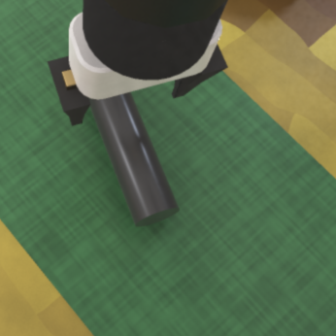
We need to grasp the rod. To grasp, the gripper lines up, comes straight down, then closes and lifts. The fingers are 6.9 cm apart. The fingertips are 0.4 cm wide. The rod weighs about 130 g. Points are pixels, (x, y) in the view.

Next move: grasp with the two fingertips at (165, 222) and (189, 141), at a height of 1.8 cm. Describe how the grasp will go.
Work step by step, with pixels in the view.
Way in: clear.
The fingers overlap it by 1.6 cm from their tips.
They only catch its edge, so the first finger pushes it aside.
Answer: A finger catches its edge, and pushes it aside.
